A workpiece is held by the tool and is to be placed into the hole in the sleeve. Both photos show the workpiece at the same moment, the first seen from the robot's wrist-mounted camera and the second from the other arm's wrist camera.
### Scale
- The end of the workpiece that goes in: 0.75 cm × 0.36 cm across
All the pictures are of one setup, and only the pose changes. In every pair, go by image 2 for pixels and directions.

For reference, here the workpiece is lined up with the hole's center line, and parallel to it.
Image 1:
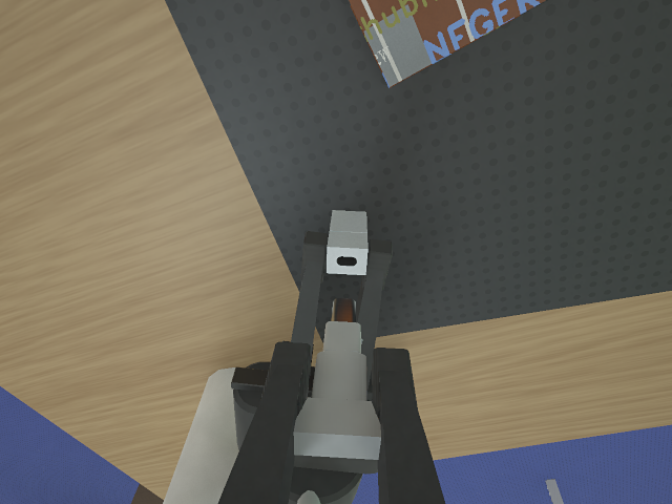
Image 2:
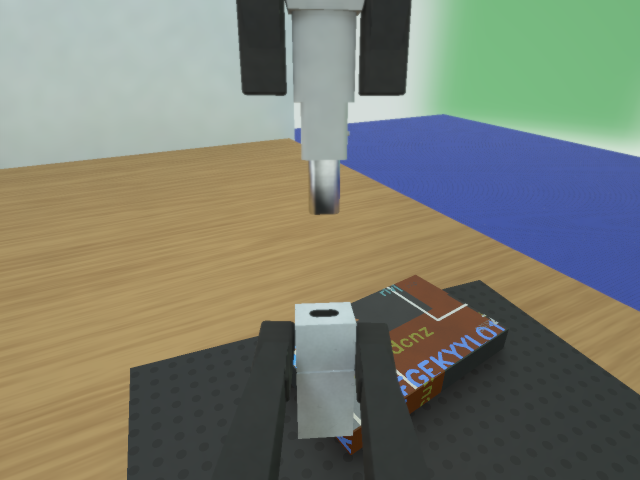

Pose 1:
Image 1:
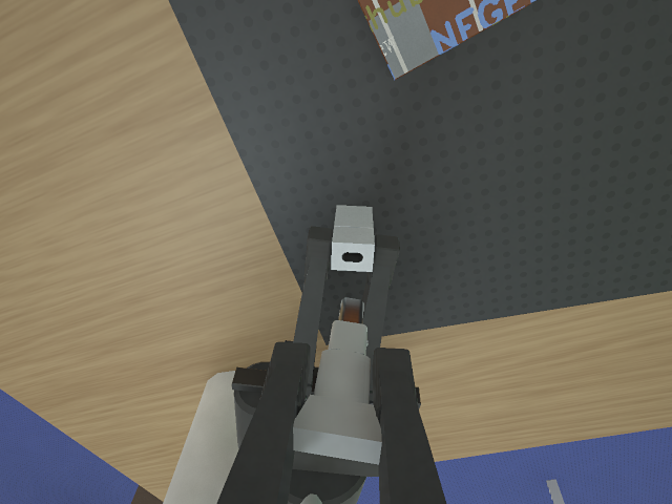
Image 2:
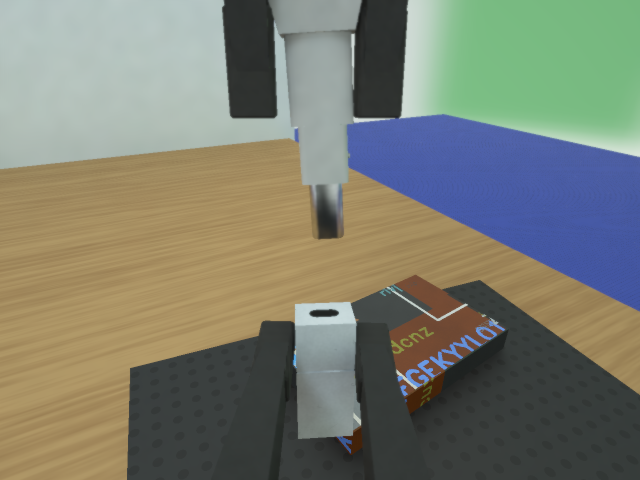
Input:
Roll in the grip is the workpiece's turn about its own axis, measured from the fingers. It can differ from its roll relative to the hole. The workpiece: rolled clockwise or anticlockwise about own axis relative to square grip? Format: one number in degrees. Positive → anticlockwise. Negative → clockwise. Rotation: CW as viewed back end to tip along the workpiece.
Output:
-5

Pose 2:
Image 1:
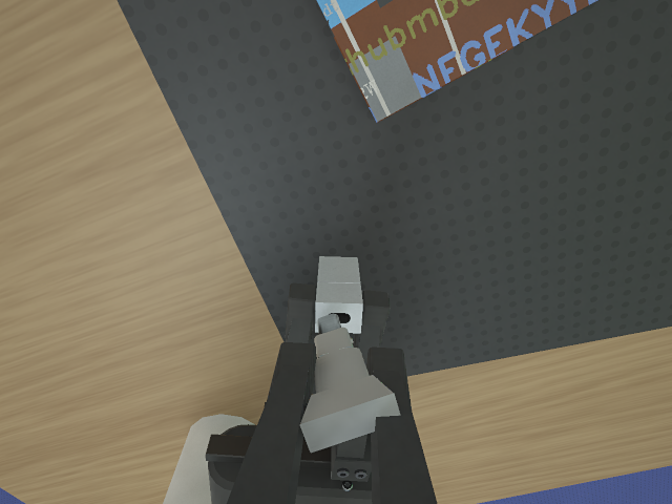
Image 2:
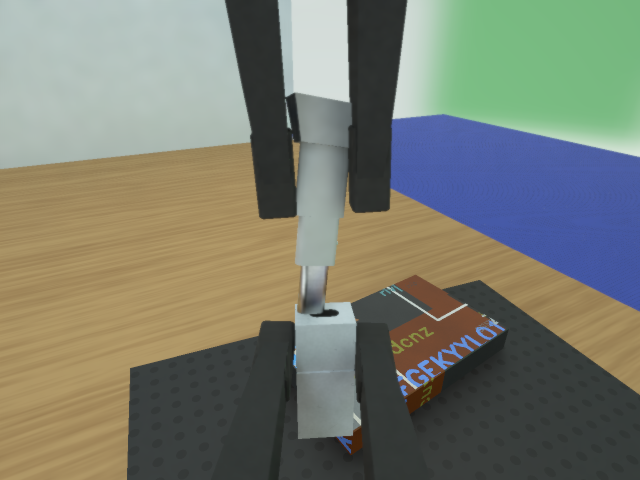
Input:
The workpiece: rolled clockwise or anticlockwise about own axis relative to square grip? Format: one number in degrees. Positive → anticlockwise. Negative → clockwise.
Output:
19
